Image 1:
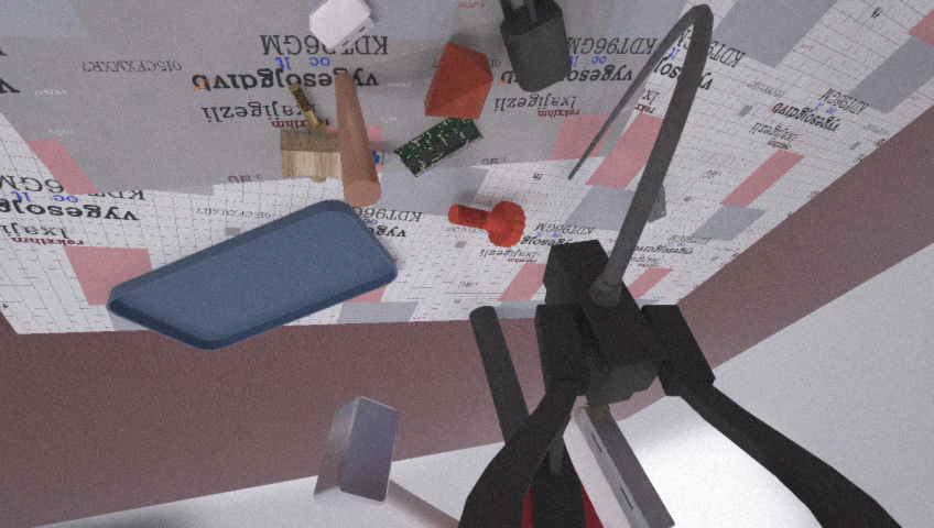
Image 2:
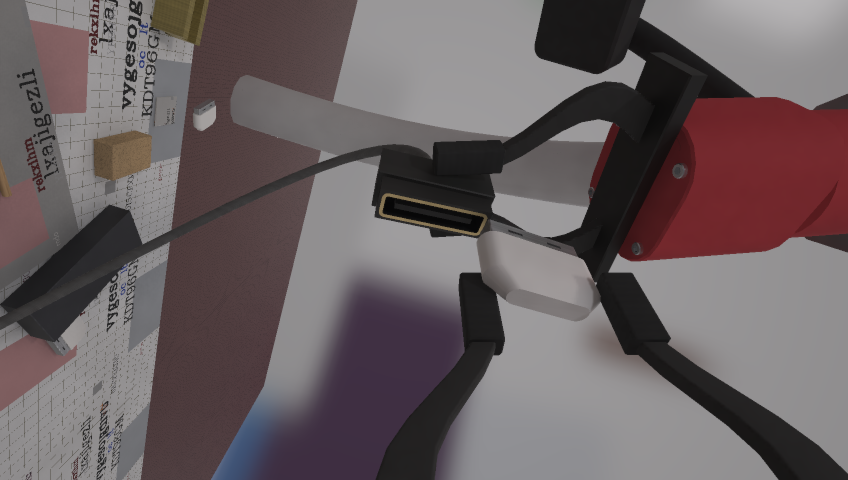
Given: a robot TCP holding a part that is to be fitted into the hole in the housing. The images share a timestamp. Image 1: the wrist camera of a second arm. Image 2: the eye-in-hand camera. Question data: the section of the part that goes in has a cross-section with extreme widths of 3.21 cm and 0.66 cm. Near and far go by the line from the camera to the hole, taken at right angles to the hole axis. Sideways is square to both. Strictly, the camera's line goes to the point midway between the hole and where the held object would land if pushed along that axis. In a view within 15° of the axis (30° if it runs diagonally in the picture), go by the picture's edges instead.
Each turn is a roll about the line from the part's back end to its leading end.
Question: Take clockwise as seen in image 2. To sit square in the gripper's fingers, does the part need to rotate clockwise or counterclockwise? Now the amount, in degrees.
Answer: counterclockwise, 21 deg
